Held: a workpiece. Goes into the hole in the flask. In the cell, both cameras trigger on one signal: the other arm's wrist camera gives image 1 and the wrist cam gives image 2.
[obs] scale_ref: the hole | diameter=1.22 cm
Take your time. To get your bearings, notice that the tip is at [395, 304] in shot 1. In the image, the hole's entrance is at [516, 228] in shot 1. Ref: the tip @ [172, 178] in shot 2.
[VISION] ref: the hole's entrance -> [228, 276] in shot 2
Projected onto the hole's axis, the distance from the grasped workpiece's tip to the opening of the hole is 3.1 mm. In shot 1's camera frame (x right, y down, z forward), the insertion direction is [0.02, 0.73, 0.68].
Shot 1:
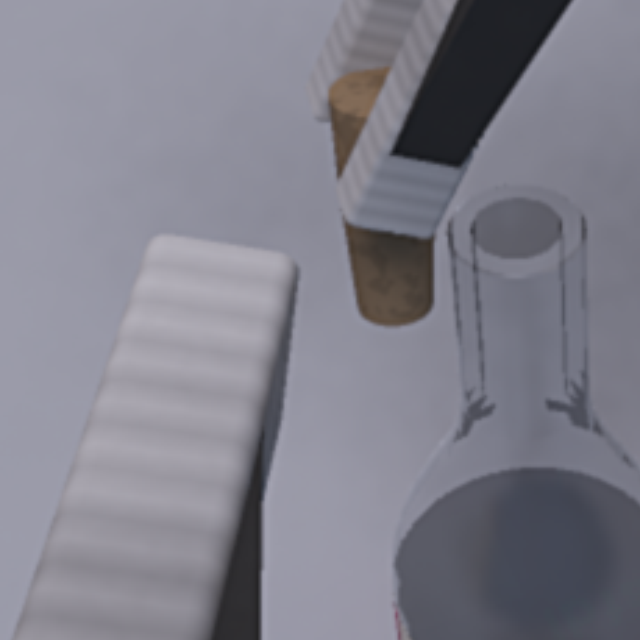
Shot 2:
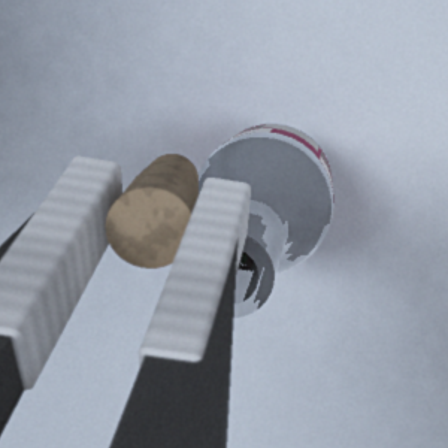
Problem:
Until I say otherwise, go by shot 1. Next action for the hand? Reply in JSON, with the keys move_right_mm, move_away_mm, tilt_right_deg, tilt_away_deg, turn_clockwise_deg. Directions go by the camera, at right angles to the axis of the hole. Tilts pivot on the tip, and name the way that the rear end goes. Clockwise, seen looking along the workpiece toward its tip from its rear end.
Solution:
{"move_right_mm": 16.4, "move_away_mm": 16.0, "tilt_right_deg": -1, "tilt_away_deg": -9, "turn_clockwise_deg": 0}
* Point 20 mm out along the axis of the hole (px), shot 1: [510, 110]
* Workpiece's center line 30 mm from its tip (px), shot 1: [380, 96]
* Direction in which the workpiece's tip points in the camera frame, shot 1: [0.02, 0.83, 0.56]
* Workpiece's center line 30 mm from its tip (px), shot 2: [151, 227]
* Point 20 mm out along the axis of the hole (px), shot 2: [210, 314]
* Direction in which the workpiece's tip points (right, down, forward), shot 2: [-0.17, -0.25, 0.95]
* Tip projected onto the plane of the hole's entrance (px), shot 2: [176, 175]
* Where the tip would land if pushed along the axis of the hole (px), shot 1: [397, 321]
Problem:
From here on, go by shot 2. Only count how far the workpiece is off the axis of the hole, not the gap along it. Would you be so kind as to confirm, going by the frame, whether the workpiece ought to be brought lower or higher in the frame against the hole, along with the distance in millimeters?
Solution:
Lower, 20.9 mm
